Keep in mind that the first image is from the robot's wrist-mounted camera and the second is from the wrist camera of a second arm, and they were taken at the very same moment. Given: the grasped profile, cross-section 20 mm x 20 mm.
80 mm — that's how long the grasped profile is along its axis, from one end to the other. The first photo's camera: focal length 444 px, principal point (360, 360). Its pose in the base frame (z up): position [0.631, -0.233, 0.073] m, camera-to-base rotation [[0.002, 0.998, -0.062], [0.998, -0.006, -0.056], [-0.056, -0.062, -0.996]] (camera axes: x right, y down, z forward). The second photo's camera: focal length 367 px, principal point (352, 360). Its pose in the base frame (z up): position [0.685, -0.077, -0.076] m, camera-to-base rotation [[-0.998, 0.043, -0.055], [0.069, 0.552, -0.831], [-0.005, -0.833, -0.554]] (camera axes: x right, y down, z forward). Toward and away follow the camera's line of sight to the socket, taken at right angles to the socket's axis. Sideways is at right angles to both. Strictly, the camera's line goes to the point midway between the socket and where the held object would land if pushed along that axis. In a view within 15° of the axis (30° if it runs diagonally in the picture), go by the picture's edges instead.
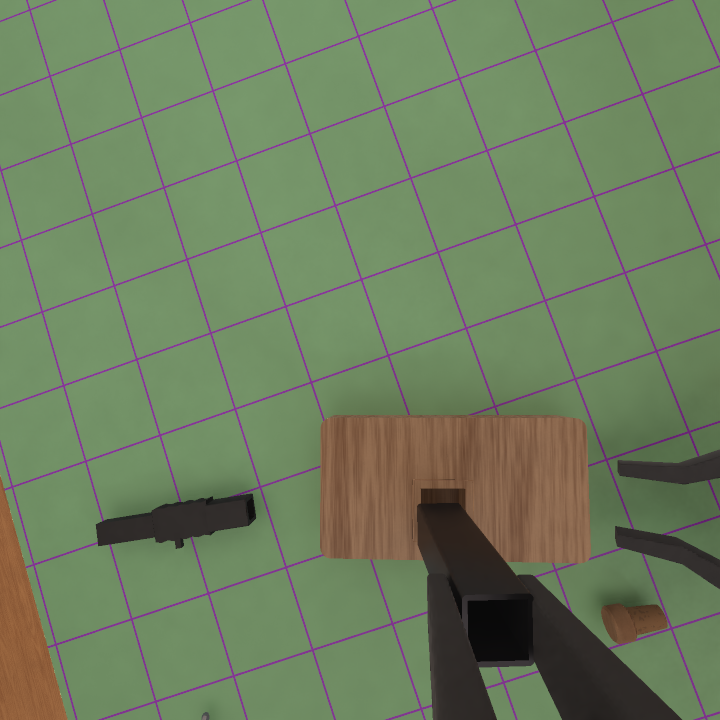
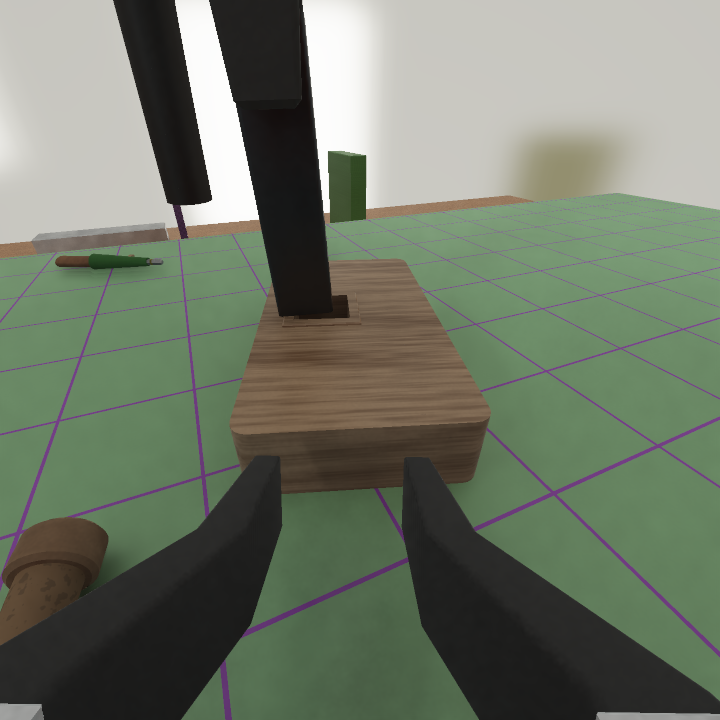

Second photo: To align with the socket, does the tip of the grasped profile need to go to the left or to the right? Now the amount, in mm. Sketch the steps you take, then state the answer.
Tip at (306, 301), socket at (322, 306)
Gap along the axis ≈ 1.4 mm
Pushed straight in, it lands at (306, 304)
Its miss has a component of 15.2 px to the left
Scale that way ≈ 2.59 px/mm
Offset = 15.2 / 2.59 = 5.9 mm
Answer: right, 5.9 mm
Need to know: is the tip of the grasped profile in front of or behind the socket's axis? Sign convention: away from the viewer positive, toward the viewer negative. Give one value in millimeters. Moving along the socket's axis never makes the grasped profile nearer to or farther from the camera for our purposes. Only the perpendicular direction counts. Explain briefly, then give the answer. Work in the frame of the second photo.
The second photo: tip at (306, 301), socket at (322, 306)
The first photo: tip at (439, 525), socket at (443, 511)
Let g be the gap along the axis, d the offset away from the second photo's camera, and s the offset to the right in the second photo
s ≈ -5.8 mm
In the second photo it looks 2.3 mm out along the axis: 0.9 g + 0.43 d + 0.01 s = 2.3
In the first photo it looks -4.5 mm across the axis (right is positive): -0.92 d + 0.38 s = -4.5
Solving: g = 1.4 mm, d = 2.5 mm
Answer: +2.5
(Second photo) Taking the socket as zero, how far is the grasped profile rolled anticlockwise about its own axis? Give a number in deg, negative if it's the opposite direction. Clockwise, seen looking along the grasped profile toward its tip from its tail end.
+1
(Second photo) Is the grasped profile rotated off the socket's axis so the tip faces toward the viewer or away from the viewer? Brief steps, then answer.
If it were straight, the grasped profile would be seen about 66° from end-on
It's seen about 61° from end-on
Its tail end leans 66 - 61 = 5° toward the viewer, so its tip points away from the viewer
Answer: away
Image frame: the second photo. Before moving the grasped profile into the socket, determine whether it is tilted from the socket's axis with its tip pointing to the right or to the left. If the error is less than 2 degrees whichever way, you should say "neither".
right
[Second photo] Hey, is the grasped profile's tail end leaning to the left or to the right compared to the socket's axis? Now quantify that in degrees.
left, 3 degrees
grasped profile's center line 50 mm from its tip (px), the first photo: (468, 577)
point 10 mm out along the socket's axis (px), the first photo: (446, 517)
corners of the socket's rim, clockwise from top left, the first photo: (420, 488), (465, 488), (466, 534), (421, 533)
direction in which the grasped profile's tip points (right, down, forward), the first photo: [-0.02, 0.01, 1.00]
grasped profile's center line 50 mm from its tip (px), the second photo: (284, 155)
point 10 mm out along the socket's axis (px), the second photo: (320, 281)
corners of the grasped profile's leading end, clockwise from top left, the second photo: (282, 291), (331, 287), (333, 312), (278, 317)
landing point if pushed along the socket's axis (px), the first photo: (438, 524)
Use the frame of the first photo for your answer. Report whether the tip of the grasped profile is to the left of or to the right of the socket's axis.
left
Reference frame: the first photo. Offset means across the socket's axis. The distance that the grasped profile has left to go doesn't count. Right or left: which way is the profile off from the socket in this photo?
It's off to the left.
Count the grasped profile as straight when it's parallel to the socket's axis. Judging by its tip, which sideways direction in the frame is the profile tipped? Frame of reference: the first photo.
Left
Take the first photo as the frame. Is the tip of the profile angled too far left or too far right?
Too far left
